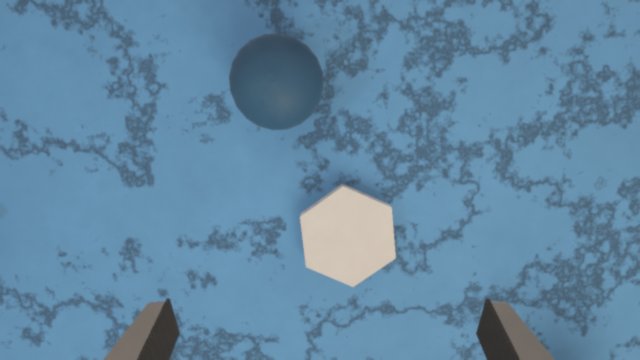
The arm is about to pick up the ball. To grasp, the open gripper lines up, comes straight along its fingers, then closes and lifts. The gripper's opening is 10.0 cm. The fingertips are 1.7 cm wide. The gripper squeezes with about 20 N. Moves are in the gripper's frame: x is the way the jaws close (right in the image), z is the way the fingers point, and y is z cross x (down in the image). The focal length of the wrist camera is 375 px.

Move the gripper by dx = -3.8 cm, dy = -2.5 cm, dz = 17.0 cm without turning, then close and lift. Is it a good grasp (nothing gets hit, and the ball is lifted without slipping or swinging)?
Yes
